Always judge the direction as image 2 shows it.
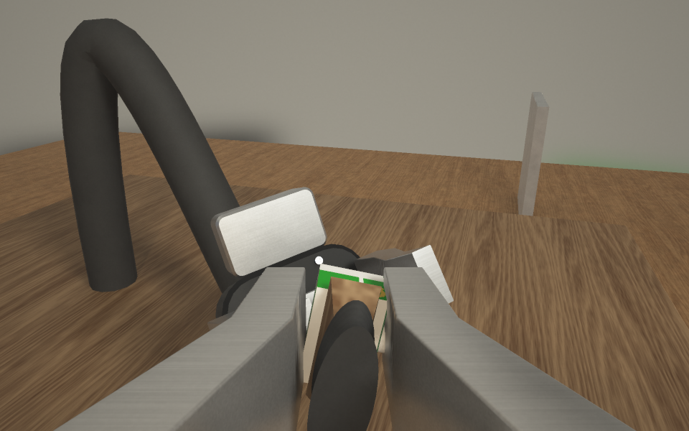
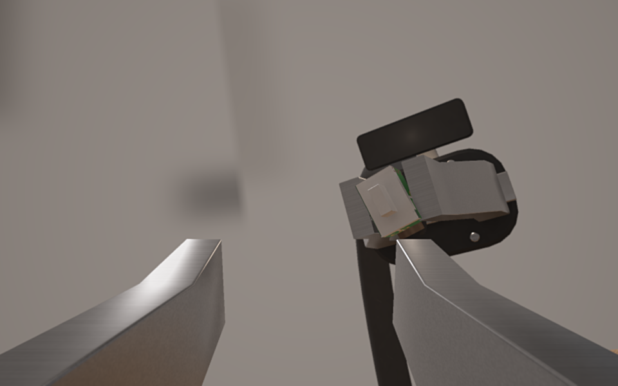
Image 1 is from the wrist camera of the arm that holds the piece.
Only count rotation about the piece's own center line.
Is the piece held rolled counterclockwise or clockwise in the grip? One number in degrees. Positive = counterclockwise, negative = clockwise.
12
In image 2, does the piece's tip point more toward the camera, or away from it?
Toward
